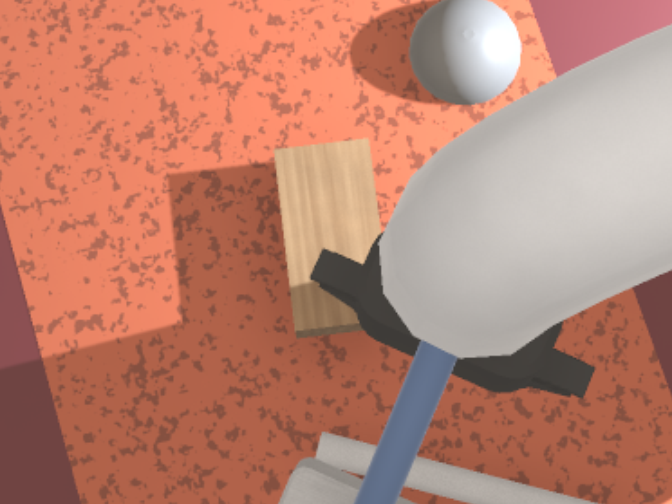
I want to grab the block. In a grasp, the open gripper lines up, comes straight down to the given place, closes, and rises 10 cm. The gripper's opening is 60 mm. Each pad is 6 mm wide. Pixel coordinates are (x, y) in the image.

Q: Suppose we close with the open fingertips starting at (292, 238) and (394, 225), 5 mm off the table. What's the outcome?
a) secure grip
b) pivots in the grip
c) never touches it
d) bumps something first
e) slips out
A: d
